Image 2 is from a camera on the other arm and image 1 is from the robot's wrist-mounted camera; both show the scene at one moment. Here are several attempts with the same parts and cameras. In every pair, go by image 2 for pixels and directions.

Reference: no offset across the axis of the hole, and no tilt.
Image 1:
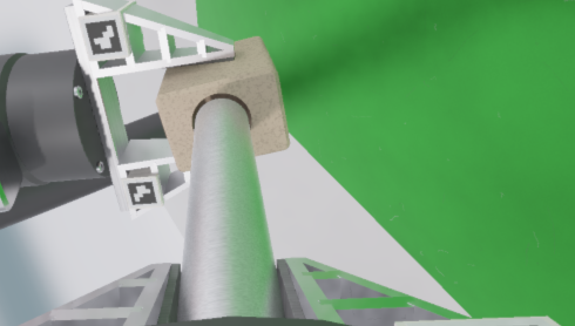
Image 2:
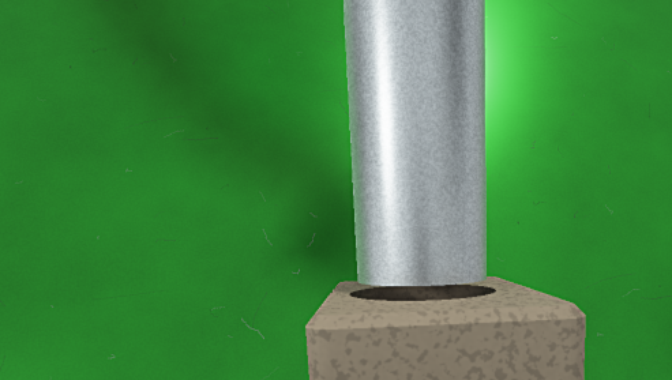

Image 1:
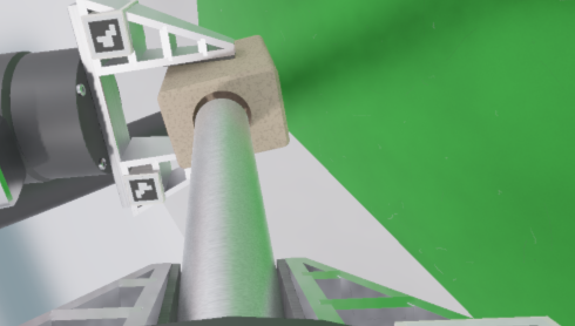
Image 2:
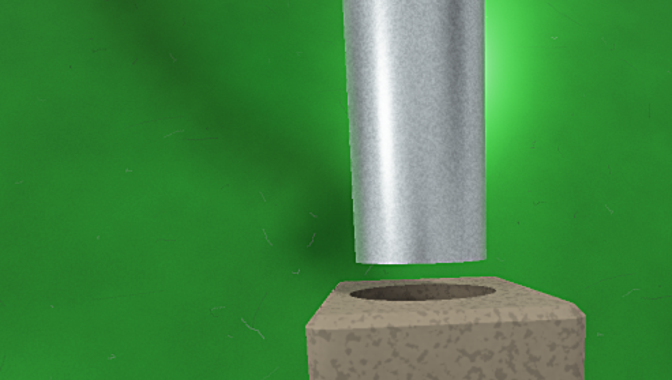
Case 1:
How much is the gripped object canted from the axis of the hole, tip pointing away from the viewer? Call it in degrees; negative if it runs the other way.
0
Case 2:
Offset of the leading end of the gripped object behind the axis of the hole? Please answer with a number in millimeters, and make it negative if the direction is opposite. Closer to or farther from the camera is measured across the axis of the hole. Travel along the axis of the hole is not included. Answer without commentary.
0
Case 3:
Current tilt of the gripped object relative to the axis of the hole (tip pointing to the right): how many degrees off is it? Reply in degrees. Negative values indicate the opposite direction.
0
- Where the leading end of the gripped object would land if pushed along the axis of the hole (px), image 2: (422, 291)
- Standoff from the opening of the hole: 5 mm

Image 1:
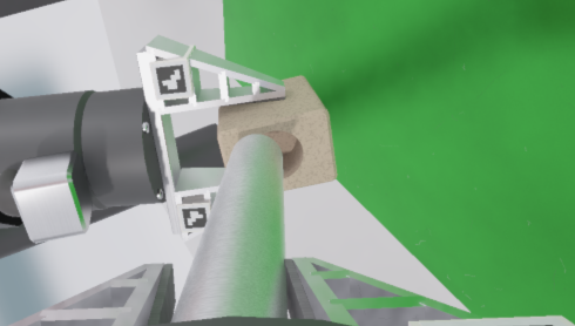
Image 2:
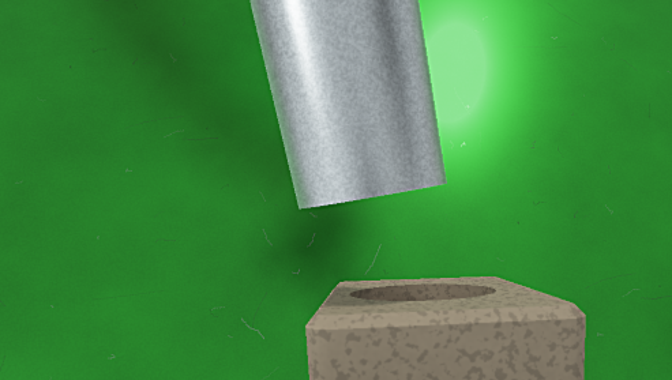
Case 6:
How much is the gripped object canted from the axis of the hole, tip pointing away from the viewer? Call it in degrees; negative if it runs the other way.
5
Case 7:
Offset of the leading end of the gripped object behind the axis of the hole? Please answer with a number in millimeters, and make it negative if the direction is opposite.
-8
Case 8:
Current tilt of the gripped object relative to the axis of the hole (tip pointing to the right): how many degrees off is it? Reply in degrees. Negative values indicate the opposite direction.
8
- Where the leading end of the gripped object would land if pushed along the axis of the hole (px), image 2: (378, 299)
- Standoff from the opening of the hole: 14 mm

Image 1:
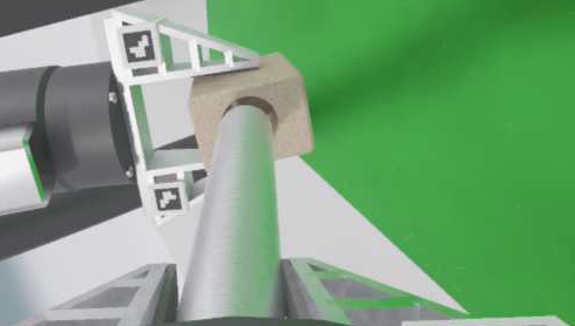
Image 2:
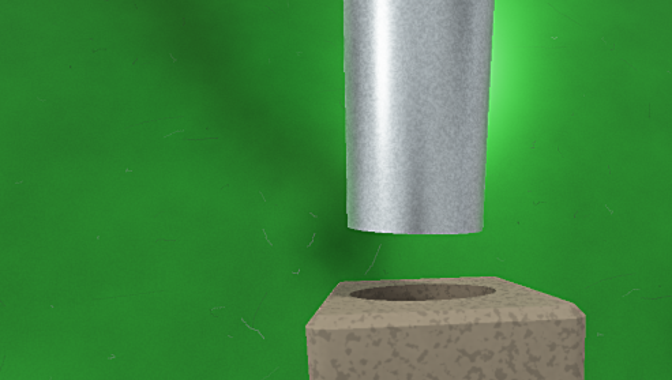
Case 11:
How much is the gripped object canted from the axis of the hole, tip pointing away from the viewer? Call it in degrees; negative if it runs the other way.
6
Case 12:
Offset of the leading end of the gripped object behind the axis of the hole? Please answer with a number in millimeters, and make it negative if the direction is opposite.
-2
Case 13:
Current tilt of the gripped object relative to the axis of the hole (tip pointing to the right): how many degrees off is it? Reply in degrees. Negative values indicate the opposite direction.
-3
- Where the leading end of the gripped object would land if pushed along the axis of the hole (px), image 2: (417, 293)
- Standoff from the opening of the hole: 10 mm
